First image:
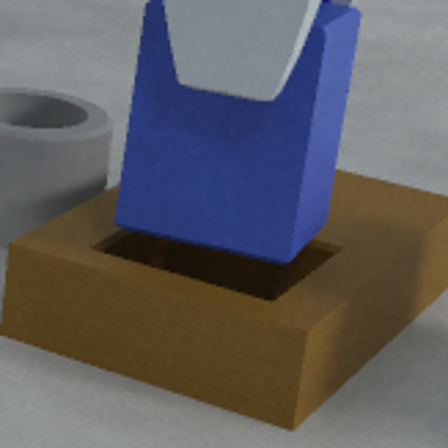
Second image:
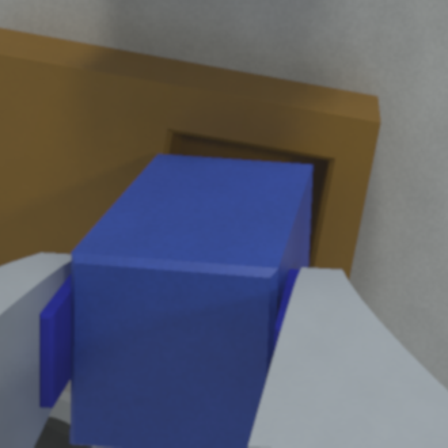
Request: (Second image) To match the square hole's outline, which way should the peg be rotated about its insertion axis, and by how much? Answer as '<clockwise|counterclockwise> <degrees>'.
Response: clockwise 8
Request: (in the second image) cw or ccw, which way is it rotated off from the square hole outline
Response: ccw
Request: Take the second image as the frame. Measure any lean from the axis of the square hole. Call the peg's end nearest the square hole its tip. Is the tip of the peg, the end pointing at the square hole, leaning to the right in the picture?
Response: Yes
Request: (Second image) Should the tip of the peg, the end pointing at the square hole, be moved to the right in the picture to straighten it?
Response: No
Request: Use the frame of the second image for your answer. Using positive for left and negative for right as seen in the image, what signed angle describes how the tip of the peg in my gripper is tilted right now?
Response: -4°
